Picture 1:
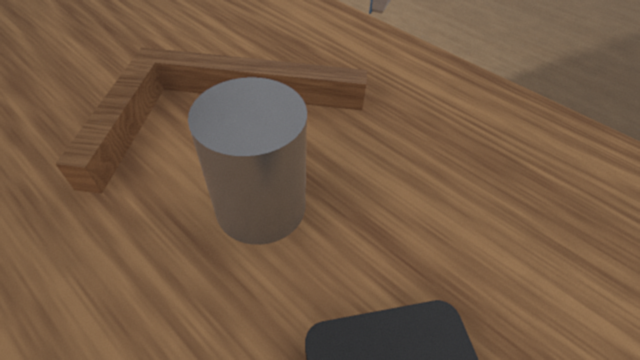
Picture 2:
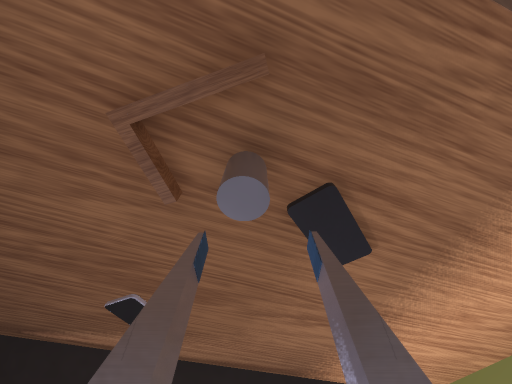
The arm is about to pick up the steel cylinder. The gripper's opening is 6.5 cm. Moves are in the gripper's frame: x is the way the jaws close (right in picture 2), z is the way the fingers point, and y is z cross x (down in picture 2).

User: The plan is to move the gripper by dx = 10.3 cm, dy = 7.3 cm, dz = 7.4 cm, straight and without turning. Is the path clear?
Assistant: Yes.

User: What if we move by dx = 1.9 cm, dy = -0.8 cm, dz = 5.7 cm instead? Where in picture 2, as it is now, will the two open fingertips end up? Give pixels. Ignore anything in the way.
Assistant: [242, 186] and [316, 185]

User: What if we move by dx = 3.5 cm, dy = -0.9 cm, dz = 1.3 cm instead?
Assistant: [260, 216] and [356, 215]

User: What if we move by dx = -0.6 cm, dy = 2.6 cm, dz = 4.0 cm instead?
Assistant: [214, 229] and [287, 228]

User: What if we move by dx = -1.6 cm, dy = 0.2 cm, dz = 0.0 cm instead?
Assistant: [182, 242] and [283, 241]
